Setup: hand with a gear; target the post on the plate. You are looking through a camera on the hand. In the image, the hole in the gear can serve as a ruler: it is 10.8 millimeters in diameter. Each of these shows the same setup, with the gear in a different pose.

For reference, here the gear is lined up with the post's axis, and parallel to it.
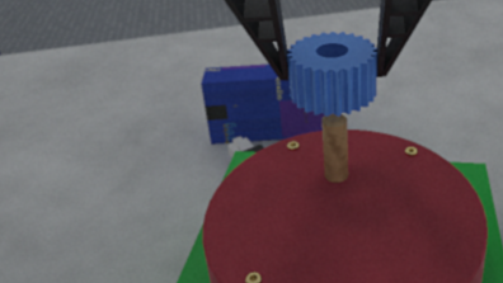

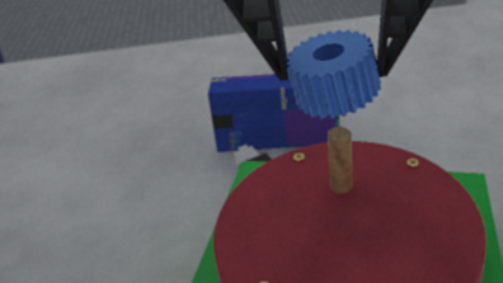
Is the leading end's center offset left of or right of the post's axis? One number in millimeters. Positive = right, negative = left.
0.2
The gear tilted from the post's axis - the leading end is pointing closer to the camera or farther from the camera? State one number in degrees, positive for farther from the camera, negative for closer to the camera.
3
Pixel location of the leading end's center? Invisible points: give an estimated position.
[338, 91]
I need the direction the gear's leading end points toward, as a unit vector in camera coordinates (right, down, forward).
[0.22, 0.84, 0.50]

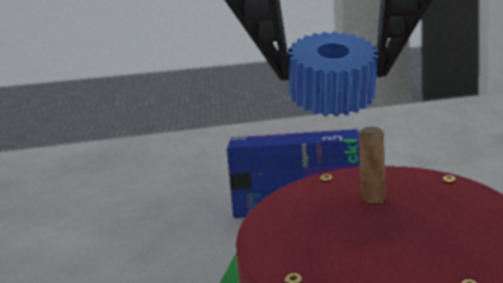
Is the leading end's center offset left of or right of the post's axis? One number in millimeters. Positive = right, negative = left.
-12.9
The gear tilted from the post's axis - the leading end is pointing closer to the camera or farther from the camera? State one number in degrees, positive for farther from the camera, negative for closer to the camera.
17
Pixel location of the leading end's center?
[332, 92]
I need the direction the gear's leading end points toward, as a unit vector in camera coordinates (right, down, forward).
[-0.02, 0.87, 0.48]

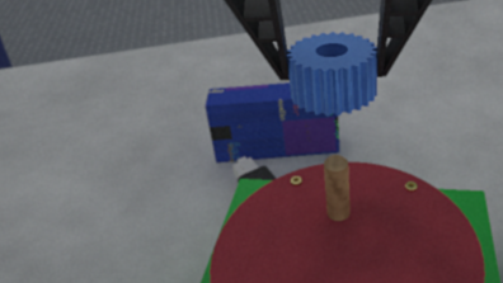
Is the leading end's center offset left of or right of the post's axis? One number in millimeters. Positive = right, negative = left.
0.6
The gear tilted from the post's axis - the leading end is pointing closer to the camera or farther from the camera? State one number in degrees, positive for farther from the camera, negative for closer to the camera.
-3
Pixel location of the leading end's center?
[334, 92]
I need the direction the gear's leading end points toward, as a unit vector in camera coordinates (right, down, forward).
[0.05, 0.89, 0.45]

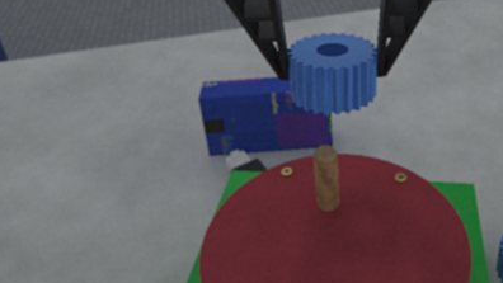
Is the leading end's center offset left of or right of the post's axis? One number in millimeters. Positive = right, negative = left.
3.8
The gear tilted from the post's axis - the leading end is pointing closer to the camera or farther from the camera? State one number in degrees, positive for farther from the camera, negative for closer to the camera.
-4
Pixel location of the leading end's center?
[333, 92]
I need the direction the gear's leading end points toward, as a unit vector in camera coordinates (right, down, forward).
[0.02, 0.90, 0.43]

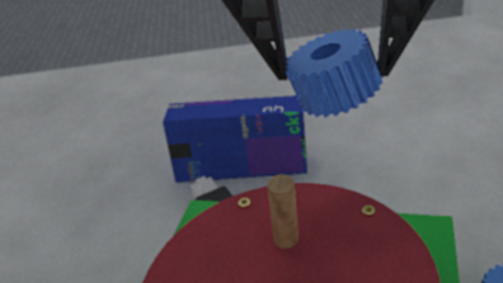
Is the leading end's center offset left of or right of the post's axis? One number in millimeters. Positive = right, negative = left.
22.1
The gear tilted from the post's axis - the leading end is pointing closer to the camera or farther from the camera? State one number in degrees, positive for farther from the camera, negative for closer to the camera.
-2
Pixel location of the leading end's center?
[341, 91]
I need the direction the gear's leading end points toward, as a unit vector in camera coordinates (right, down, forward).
[0.34, 0.84, 0.42]

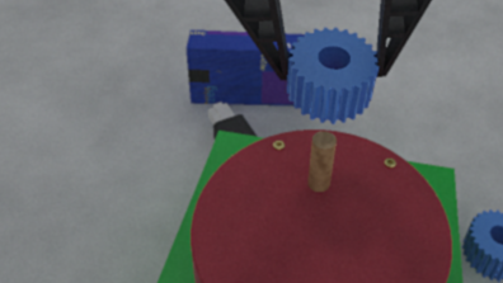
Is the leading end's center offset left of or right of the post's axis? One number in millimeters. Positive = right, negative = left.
-0.3
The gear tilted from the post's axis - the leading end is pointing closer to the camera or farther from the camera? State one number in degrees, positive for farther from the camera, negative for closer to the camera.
8
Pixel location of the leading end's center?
[329, 90]
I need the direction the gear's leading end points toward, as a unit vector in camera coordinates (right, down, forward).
[-0.09, 0.69, 0.72]

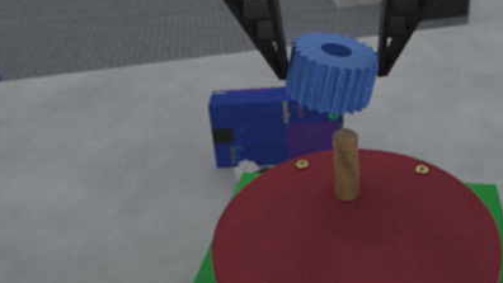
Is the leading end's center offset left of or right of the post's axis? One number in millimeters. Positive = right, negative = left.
-5.7
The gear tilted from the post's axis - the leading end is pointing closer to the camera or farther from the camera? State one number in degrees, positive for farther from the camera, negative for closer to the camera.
0
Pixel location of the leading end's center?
[327, 92]
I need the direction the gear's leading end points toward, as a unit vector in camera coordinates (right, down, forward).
[-0.18, 0.89, 0.41]
